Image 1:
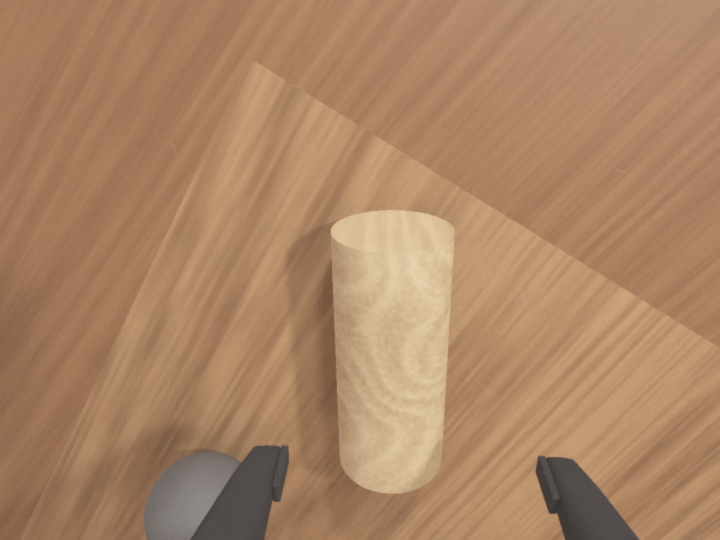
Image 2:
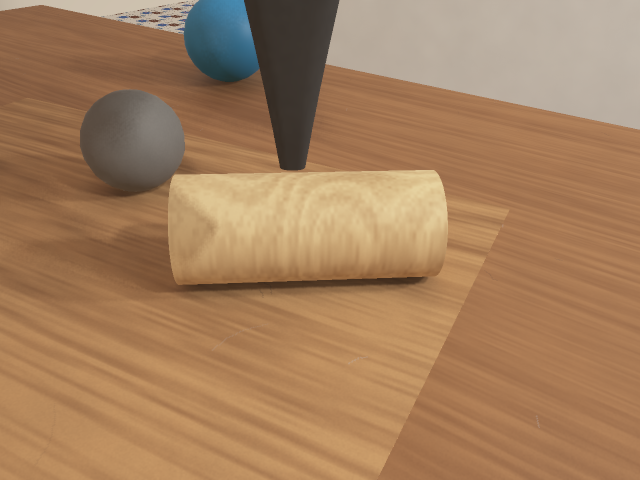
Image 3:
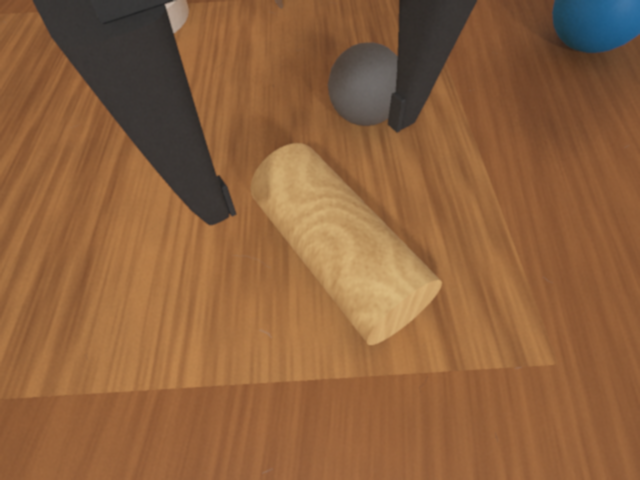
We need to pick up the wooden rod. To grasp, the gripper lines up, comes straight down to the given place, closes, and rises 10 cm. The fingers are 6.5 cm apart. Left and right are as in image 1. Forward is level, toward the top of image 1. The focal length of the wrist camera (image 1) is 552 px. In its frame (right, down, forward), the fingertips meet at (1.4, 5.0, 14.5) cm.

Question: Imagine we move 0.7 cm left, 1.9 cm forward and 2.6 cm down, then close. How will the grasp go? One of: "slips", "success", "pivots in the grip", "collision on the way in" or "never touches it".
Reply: slips

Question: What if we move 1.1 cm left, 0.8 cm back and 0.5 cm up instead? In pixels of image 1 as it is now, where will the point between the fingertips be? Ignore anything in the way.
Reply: (371, 494)

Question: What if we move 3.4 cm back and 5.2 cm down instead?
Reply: (402, 426)
